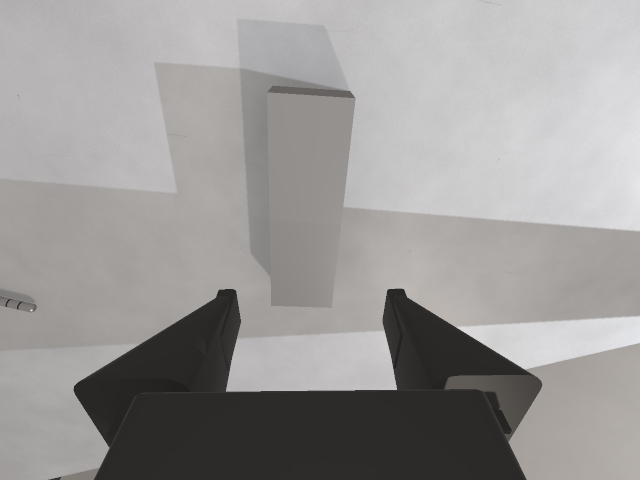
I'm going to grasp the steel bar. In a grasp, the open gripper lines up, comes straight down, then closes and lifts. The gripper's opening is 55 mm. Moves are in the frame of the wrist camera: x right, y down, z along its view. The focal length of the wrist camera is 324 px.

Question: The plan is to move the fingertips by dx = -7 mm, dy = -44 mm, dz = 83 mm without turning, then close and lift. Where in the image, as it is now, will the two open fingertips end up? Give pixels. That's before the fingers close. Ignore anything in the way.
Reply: [260, 210] and [347, 210]

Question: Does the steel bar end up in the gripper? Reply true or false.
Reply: true

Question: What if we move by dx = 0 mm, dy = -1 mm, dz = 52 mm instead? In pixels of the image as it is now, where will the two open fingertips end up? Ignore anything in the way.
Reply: [263, 284] and [365, 283]

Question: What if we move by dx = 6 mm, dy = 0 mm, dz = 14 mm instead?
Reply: [261, 299] and [392, 298]

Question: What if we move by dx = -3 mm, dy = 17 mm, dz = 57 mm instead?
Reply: [259, 315] and [359, 315]

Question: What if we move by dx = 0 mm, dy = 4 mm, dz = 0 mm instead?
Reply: [239, 316] and [384, 315]

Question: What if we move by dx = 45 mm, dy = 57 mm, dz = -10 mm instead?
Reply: [363, 476] and [519, 473]

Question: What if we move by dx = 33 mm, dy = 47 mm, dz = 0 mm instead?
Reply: [325, 429] and [469, 427]

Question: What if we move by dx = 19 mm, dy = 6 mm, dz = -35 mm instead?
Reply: [276, 356] and [479, 355]

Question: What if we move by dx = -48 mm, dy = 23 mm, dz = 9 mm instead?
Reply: [124, 359] and [261, 358]
